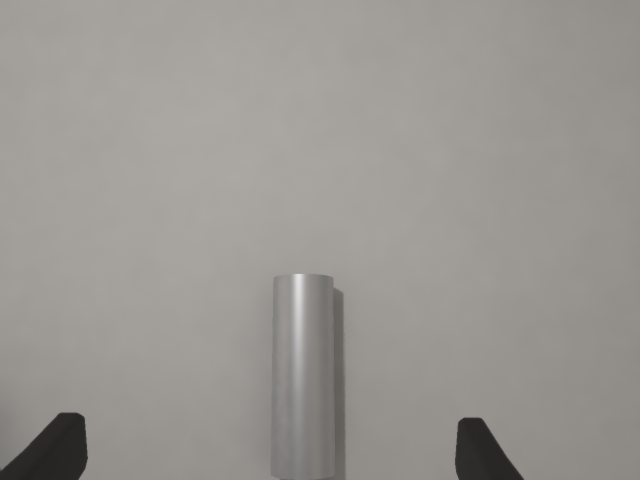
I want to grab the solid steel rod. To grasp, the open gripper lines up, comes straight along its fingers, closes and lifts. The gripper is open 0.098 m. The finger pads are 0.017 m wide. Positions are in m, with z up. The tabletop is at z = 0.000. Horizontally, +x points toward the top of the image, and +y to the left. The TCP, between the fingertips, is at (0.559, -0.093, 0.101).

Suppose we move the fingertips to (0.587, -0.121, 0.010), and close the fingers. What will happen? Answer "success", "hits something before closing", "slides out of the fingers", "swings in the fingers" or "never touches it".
success

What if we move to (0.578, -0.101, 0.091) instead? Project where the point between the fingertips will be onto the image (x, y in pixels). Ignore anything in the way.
(303, 368)

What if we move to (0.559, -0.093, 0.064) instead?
(279, 426)

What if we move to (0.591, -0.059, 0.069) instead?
(176, 327)

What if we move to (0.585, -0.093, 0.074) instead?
(279, 345)
